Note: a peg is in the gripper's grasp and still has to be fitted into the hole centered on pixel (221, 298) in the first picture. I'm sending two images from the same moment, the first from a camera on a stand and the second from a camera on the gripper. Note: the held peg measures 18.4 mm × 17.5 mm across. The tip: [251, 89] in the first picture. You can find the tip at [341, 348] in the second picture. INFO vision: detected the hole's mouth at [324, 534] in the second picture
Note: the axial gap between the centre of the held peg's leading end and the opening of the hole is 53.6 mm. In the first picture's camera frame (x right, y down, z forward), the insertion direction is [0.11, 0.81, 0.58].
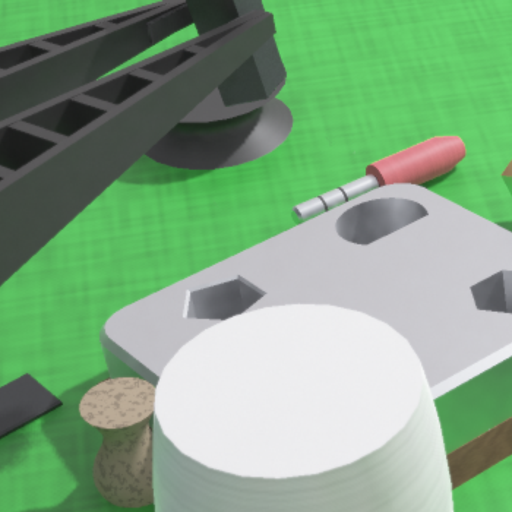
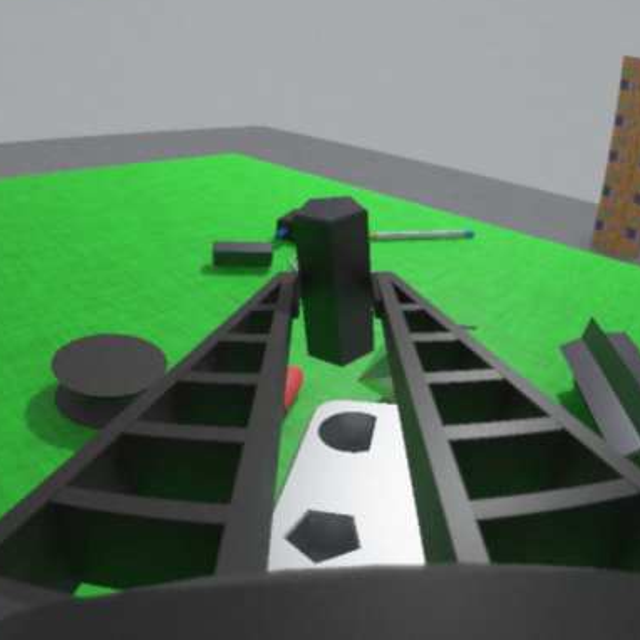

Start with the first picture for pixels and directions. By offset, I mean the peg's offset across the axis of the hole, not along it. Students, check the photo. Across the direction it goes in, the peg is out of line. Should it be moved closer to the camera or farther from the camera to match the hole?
Closer
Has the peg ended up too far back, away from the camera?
Yes
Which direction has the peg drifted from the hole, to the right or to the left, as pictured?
It has drifted to the right.
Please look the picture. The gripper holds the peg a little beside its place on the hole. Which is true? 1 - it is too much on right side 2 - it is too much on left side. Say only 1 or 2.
1
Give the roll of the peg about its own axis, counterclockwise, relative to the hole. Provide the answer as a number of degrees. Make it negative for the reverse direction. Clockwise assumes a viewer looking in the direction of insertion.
11.6
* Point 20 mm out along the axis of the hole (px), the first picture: [207, 234]
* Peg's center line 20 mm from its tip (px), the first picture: [226, 17]
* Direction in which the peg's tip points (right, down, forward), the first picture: [0.24, 0.76, 0.60]
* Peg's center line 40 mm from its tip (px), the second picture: [330, 214]
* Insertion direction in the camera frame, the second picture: [0.00, 0.98, 0.21]
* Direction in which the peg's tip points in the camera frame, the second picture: [0.08, 0.95, 0.32]
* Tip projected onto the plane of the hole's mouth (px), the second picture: [338, 489]
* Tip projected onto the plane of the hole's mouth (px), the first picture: [286, 268]
